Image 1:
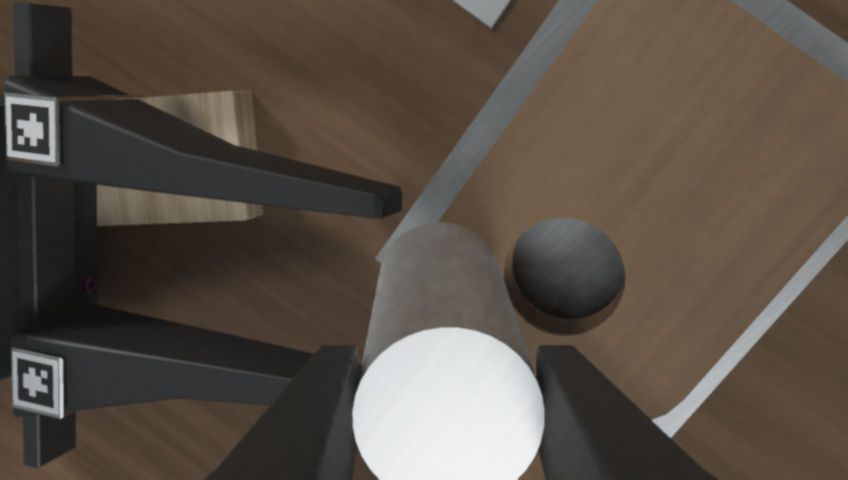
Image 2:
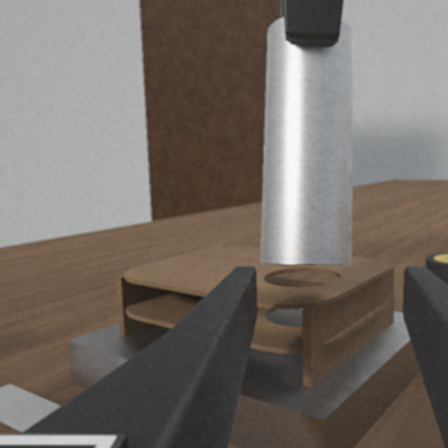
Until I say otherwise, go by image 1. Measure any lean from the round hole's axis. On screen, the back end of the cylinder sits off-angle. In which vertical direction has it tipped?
Down
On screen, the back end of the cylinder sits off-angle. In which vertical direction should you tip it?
Up
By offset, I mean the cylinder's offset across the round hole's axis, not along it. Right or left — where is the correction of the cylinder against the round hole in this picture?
Right
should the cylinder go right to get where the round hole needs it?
yes
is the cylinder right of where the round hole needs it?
no
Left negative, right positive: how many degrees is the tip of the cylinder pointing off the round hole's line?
-13°
